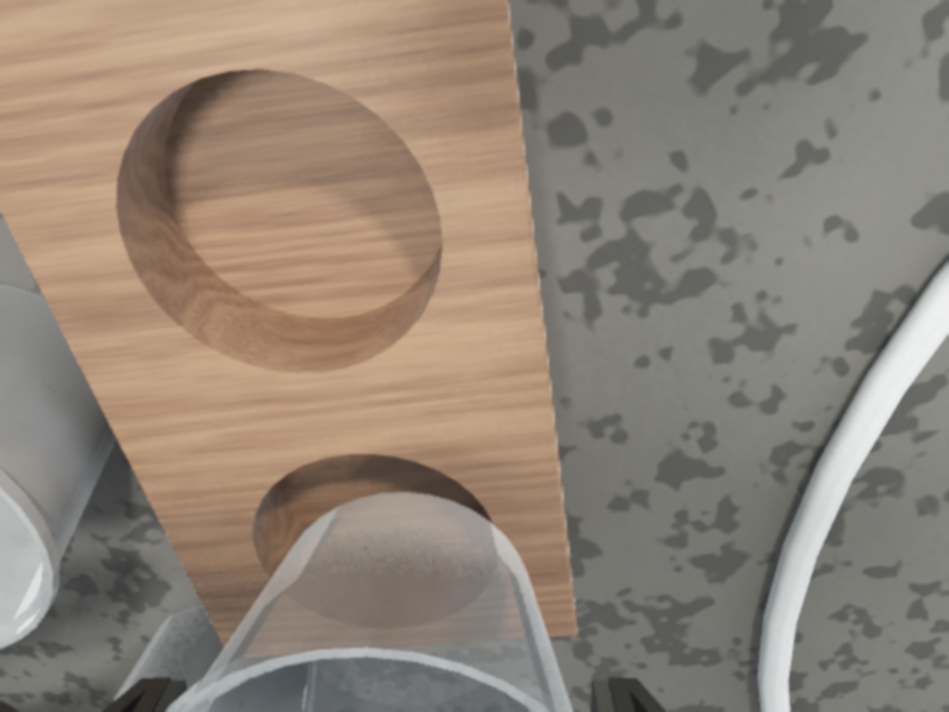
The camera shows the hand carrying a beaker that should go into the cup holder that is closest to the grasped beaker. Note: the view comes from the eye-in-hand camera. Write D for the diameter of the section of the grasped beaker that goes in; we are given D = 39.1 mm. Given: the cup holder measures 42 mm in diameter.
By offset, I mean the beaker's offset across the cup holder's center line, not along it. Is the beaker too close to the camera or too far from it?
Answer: Too close
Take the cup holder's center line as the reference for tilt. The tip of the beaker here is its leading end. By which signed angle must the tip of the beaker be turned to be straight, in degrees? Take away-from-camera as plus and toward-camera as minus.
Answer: -14.2°
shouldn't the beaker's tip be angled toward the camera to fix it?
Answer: yes
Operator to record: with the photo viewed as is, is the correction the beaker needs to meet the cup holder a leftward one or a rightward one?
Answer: Leftward
